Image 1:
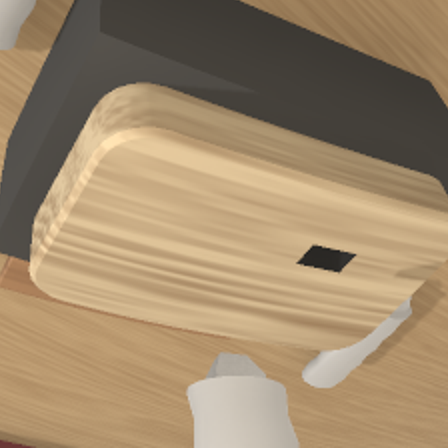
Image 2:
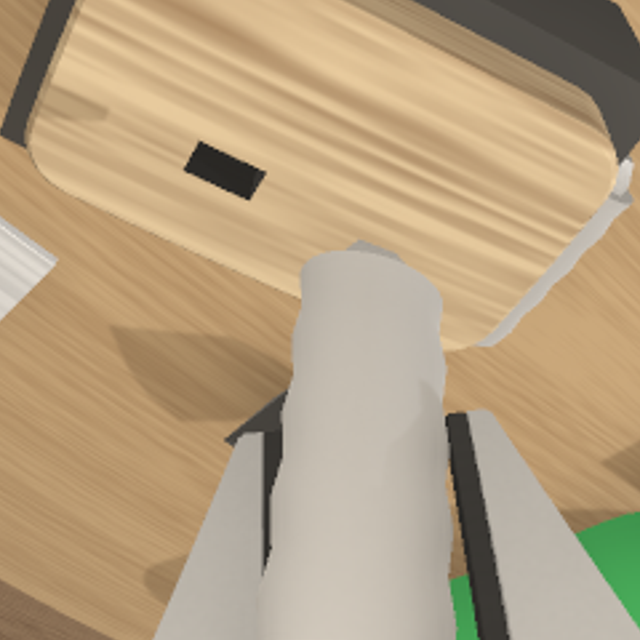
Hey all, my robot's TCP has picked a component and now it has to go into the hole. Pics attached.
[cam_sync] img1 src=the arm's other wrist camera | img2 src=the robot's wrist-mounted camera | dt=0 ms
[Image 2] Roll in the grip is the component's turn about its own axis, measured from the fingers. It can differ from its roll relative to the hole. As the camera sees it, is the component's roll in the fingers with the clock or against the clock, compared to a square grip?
with the clock
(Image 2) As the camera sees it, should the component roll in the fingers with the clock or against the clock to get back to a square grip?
against the clock
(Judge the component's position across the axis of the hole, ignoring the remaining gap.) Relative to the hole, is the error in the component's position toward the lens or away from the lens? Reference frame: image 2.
Toward the lens
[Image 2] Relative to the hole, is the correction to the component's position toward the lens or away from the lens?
Away from the lens
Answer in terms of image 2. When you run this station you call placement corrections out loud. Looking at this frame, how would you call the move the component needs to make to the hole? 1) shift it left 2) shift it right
1
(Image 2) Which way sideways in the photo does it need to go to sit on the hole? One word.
left
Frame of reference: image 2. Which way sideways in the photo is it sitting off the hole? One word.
right
